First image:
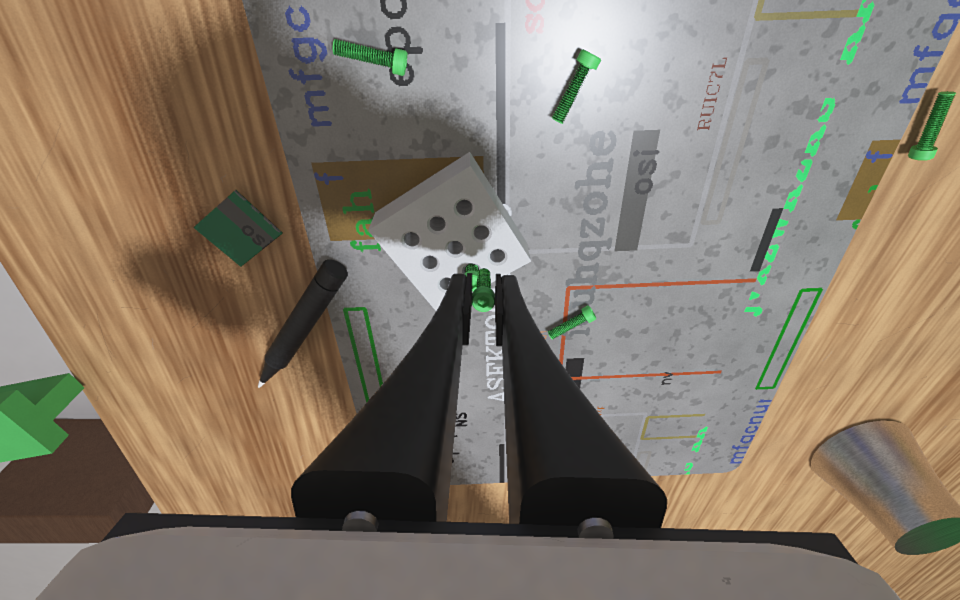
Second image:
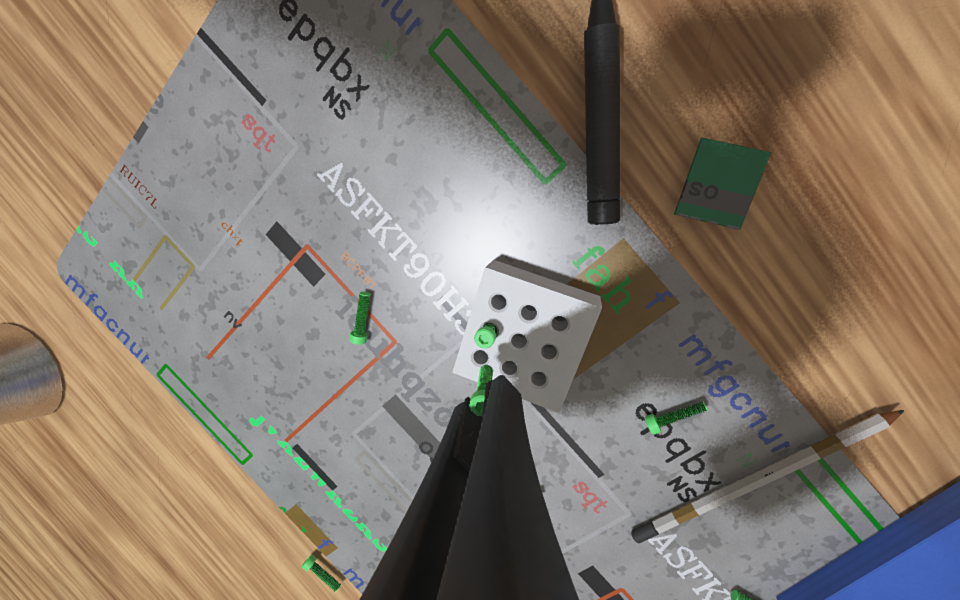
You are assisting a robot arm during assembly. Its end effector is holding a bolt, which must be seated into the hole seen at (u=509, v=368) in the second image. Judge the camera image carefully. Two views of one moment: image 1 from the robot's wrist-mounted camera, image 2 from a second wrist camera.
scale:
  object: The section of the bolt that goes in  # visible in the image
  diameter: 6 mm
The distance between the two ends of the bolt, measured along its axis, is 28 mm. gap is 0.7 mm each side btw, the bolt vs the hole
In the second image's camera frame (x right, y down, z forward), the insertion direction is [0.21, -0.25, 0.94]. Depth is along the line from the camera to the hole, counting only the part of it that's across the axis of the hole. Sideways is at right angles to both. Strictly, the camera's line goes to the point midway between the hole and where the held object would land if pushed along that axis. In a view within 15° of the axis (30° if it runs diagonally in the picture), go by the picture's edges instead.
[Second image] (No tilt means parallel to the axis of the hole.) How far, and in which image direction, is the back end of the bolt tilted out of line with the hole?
9° to the right

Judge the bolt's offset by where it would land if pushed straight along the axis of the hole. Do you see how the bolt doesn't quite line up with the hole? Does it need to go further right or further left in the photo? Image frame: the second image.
It needs to go further right.

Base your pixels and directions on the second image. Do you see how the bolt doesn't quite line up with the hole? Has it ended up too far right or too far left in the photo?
It's ended up too far left.

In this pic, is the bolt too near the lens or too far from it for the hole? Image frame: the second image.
Too near
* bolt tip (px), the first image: [484, 273]
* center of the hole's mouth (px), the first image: [481, 233]
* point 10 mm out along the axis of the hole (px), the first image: [482, 243]
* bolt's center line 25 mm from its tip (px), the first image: [483, 298]
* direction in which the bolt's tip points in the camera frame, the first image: [0.02, -0.43, 0.90]
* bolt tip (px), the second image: [486, 370]
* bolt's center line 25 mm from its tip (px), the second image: [482, 402]
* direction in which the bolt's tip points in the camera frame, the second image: [0.08, -0.34, 0.94]
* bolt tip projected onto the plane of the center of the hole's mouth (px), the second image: [494, 353]
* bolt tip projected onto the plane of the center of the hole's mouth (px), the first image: [482, 252]

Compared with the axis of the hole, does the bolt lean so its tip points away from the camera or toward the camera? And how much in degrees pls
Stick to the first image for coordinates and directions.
away, 9°

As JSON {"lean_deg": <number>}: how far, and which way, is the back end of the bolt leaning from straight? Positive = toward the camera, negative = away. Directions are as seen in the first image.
{"lean_deg": 9}
